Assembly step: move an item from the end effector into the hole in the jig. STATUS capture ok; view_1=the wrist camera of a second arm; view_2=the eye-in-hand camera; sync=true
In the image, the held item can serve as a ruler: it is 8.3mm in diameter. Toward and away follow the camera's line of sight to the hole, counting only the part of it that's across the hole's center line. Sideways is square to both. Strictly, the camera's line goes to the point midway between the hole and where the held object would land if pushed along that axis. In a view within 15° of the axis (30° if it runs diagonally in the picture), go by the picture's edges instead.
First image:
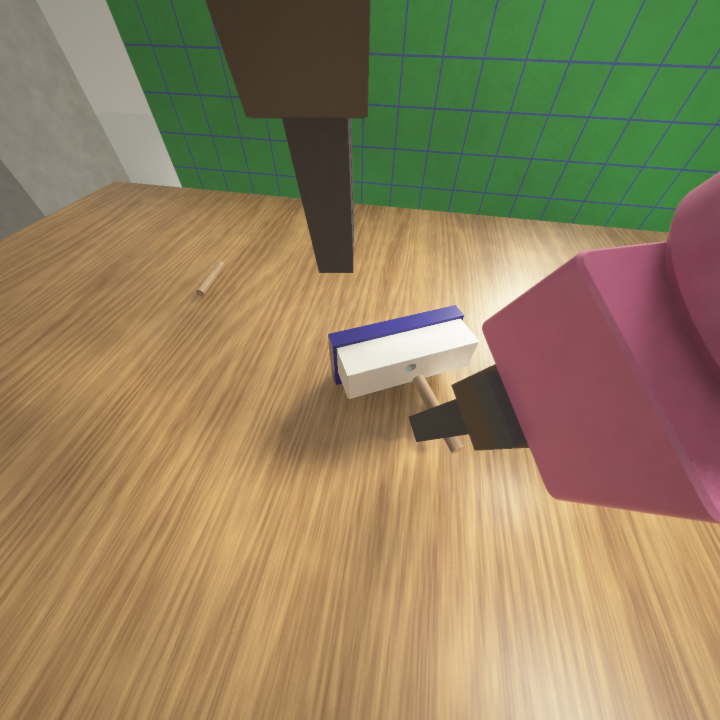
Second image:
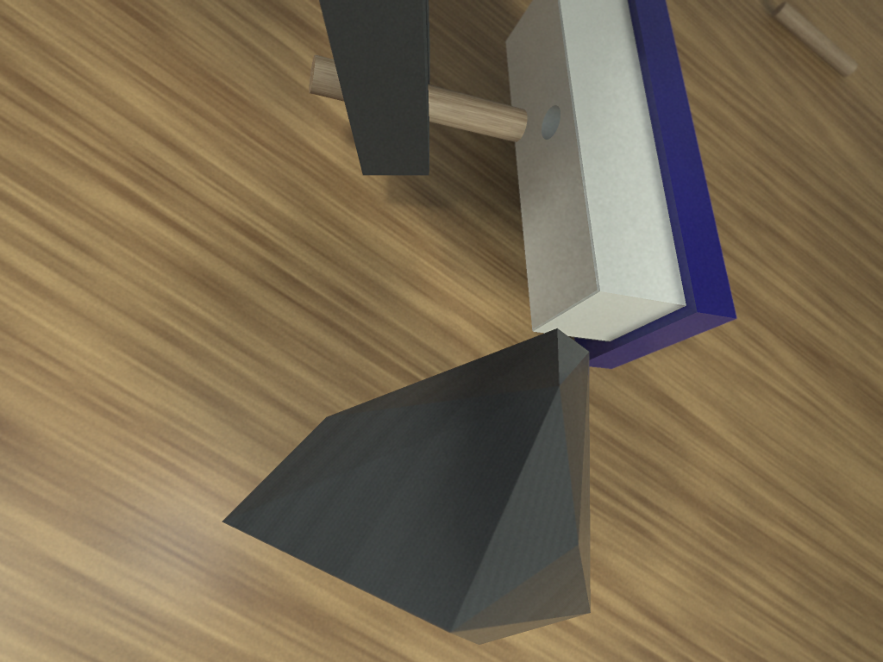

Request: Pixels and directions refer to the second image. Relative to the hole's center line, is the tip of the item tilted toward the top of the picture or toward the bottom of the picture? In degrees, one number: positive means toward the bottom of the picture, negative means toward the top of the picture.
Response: -2
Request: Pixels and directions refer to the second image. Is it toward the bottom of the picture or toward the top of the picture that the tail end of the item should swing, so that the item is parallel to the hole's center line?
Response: Up
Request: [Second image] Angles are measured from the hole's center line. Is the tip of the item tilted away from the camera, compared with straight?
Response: No
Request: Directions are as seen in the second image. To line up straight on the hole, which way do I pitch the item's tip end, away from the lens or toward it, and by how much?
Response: Away from the lens, 2°
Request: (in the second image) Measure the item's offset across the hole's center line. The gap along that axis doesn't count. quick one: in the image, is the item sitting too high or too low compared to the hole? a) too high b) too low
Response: b
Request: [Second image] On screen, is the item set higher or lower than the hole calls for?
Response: lower
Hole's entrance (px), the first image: (410, 368)
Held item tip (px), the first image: (417, 378)
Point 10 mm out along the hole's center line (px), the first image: (416, 378)
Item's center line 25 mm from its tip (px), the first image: (435, 409)
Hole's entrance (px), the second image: (550, 122)
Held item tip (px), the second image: (519, 125)
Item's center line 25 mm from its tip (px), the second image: (429, 103)
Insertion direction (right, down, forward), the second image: [0.92, 0.11, 0.39]
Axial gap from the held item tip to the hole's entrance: 0.86 cm
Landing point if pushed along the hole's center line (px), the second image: (546, 133)
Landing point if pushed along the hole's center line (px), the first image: (412, 369)
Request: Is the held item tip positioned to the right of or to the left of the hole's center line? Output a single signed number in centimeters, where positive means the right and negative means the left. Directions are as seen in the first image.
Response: 0.08
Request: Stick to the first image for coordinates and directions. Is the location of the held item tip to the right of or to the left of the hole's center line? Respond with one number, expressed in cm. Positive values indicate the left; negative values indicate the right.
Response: -0.08
